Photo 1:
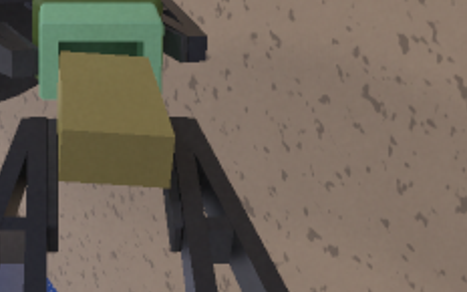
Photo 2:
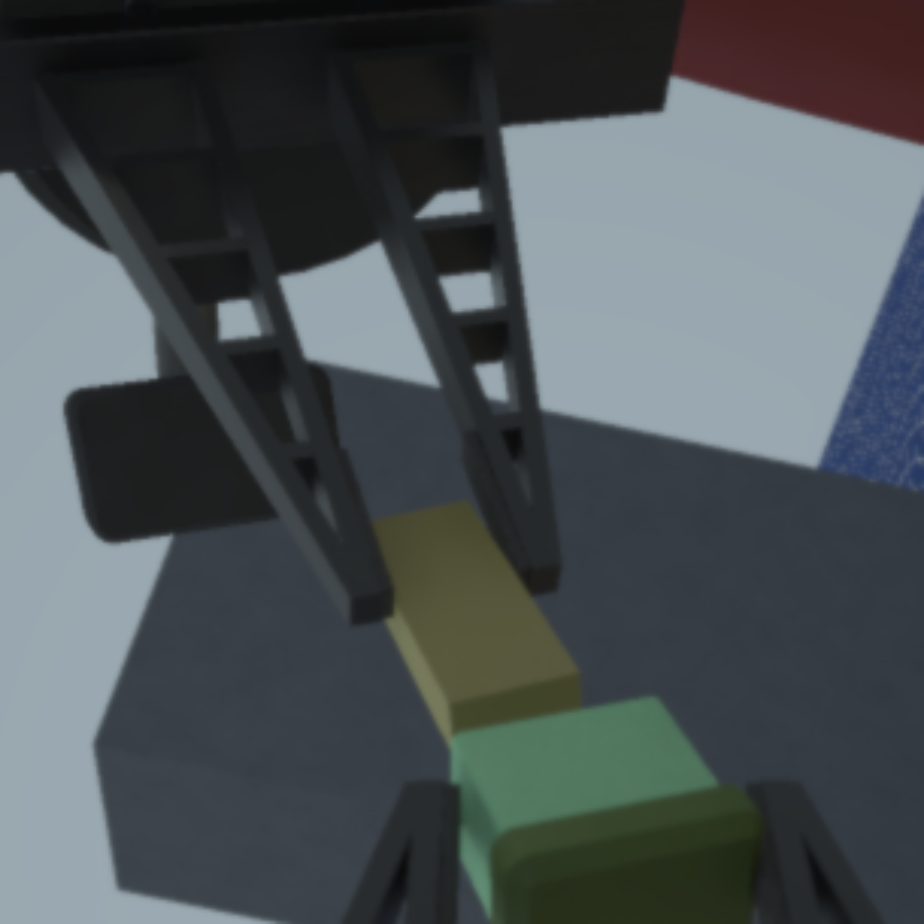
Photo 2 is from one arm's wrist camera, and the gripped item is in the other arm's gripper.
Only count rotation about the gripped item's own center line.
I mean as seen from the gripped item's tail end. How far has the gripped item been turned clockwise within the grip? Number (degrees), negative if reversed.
+4.0
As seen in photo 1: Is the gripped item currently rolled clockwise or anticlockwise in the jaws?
Clockwise
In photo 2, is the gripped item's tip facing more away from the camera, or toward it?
Toward
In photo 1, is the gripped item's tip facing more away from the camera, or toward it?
Away
